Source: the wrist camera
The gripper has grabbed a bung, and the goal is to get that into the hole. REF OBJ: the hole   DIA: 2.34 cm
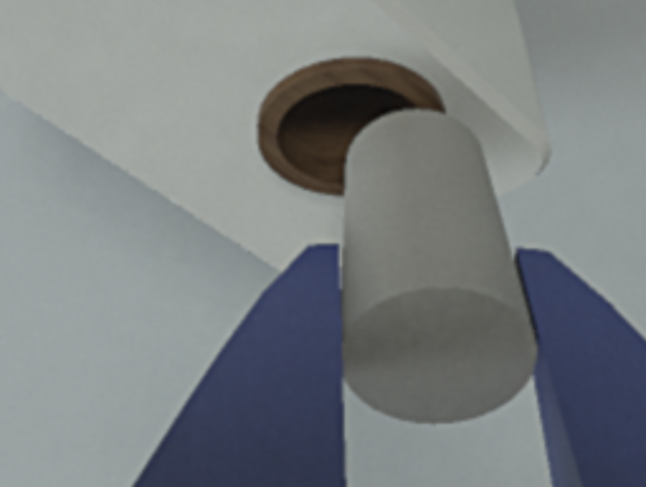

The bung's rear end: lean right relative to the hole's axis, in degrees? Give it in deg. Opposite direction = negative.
-1

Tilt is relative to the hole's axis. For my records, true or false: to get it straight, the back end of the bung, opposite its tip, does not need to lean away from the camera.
False

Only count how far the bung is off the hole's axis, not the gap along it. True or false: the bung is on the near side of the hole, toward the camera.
False

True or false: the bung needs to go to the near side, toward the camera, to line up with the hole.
True

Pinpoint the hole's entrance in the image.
(352, 136)

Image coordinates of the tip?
(414, 165)

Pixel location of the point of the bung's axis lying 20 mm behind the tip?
(426, 259)

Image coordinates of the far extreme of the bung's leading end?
(418, 217)

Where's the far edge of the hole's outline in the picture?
(358, 184)

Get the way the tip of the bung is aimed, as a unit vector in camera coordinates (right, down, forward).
[0.03, -0.50, 0.86]

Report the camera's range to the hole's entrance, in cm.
16.5 cm

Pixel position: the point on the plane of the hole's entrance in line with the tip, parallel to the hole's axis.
(412, 143)

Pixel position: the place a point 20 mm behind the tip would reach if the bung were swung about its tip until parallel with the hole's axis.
(428, 278)
